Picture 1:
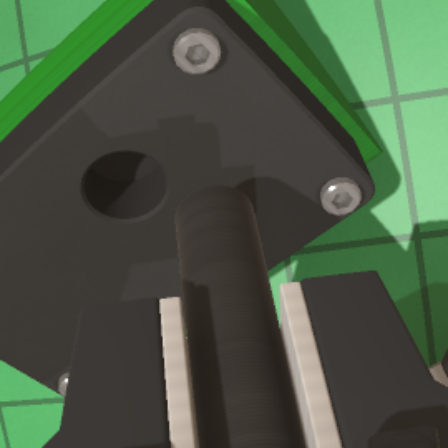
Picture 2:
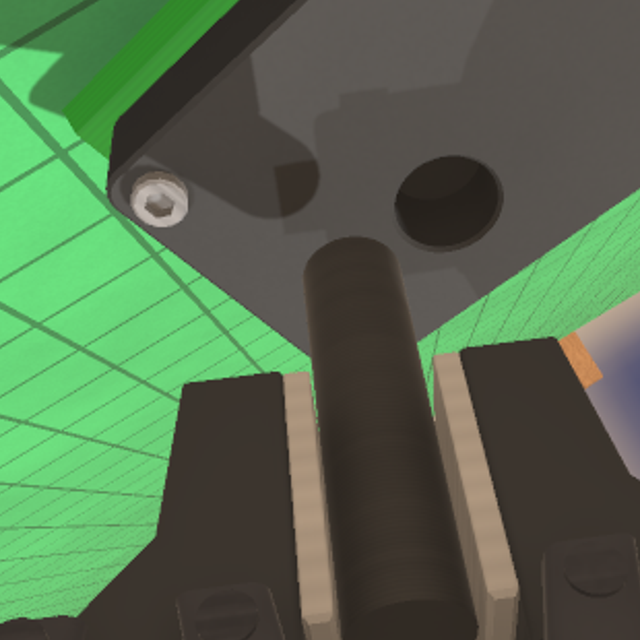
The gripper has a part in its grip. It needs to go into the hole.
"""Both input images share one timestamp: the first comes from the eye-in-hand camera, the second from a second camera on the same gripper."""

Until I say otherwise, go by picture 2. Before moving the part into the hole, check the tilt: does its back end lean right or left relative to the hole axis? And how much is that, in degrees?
right, 0.1 degrees
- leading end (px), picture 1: [214, 217]
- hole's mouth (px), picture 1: [125, 188]
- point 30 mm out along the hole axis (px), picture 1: [129, 321]
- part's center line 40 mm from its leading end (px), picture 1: [250, 437]
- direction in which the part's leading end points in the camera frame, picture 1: [-0.11, -0.74, 0.66]
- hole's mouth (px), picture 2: [447, 205]
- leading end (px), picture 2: [352, 277]
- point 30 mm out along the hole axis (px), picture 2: [493, 369]
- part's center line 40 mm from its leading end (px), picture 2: [396, 553]
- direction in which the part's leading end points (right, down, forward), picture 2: [-0.11, -0.74, 0.66]
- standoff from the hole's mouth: 11 mm
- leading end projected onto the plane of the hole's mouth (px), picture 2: [343, 221]
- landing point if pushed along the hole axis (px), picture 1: [207, 174]
